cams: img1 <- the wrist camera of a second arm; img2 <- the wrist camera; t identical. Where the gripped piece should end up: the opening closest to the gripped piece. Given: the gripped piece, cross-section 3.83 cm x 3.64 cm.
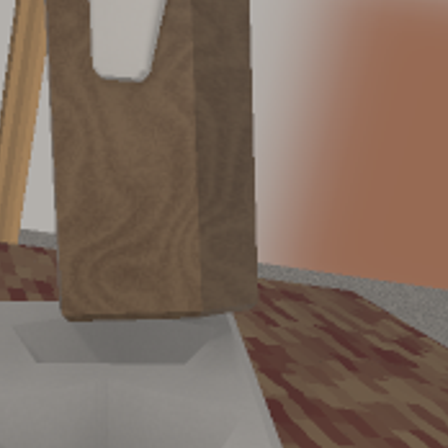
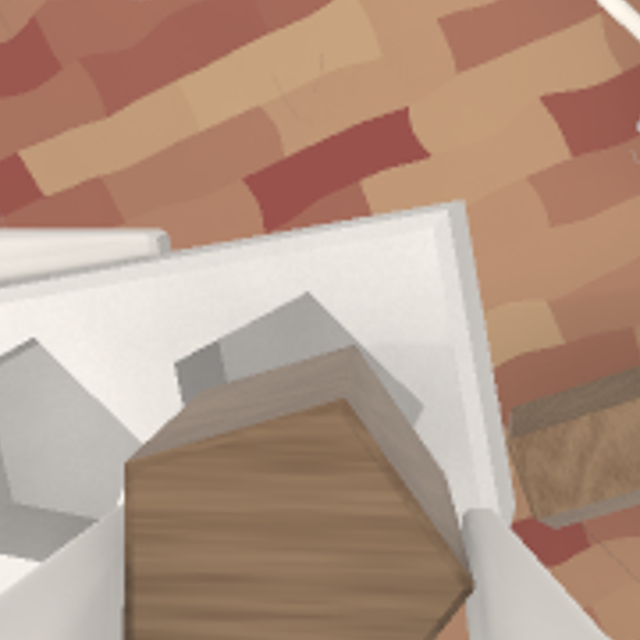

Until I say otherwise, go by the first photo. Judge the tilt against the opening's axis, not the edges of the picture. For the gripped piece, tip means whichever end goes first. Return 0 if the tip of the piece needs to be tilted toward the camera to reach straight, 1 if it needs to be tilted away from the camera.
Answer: 1
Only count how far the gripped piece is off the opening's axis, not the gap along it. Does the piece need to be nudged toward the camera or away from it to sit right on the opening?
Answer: Toward it
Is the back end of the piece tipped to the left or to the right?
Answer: left
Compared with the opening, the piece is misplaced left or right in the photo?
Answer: Right
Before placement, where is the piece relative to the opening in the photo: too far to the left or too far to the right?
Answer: It's too far to the right.
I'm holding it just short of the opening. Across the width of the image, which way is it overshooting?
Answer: To the right.
